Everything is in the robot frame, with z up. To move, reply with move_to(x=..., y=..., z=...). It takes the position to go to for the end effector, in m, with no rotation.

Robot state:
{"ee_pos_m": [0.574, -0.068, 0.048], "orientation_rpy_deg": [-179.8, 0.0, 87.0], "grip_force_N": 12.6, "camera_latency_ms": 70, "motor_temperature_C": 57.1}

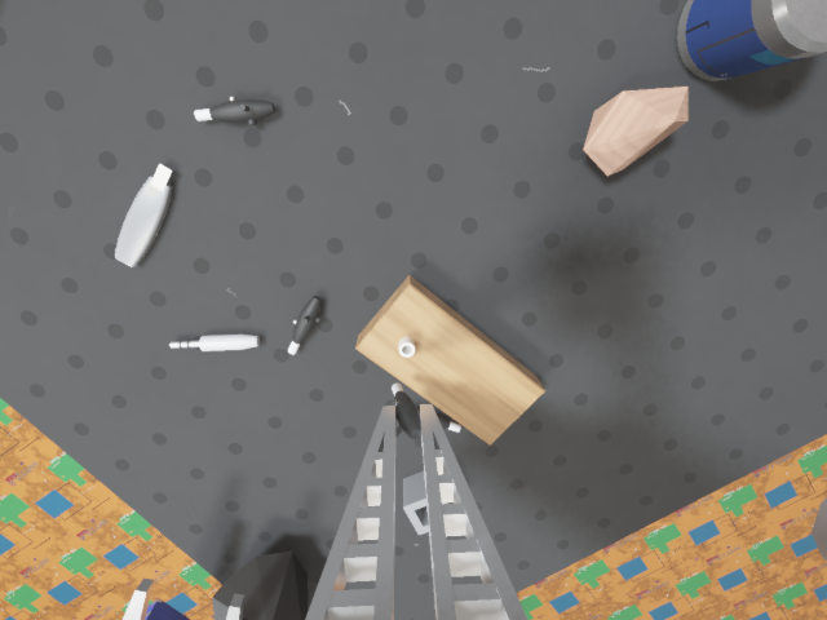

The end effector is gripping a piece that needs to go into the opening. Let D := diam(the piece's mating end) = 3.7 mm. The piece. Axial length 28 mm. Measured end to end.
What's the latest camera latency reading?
70 ms

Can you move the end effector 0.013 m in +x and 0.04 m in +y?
move_to(x=0.587, y=-0.028, z=0.048)
